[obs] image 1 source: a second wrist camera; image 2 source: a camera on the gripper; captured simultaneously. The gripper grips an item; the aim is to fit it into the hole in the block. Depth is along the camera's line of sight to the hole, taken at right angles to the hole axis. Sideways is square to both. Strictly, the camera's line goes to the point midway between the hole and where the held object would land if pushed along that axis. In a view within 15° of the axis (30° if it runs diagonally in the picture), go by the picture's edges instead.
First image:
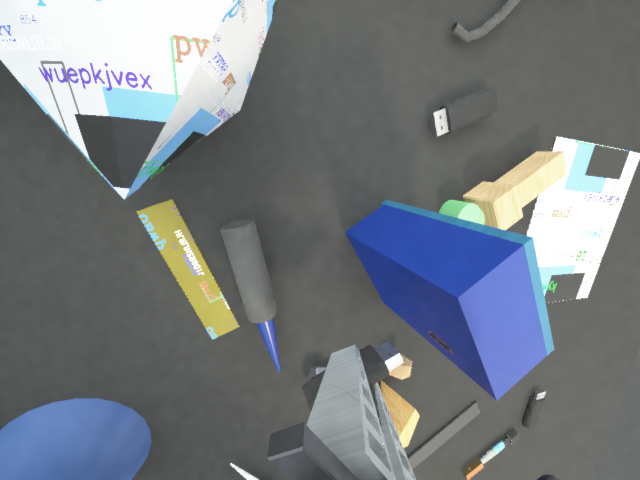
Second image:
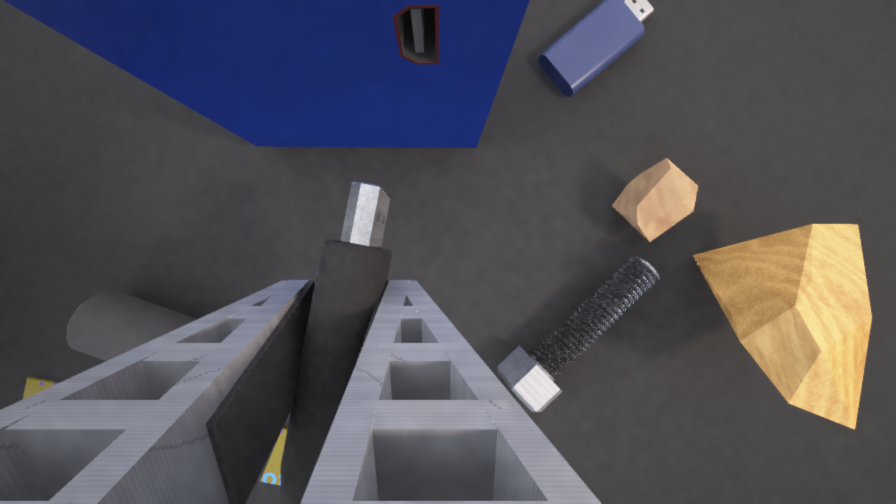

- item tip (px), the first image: (394, 349)
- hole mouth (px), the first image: (439, 341)
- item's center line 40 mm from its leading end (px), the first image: (323, 392)
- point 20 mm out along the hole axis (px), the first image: (408, 366)
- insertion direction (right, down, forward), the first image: [0.81, -0.57, 0.14]
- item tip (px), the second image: (372, 189)
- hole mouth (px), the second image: (418, 38)
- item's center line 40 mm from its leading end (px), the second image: (324, 437)
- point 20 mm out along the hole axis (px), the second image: (418, 178)
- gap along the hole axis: 20.6 mm
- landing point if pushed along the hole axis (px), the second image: (371, 59)
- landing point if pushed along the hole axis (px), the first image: (426, 324)
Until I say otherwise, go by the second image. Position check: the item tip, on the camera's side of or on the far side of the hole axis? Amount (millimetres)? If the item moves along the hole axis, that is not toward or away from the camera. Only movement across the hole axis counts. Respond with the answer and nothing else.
far side, 7.3 mm
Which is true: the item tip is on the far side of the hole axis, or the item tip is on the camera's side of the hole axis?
far side
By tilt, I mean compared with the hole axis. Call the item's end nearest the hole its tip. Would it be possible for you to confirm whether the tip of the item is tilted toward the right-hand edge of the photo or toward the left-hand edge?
It is tilted toward the right-hand edge.
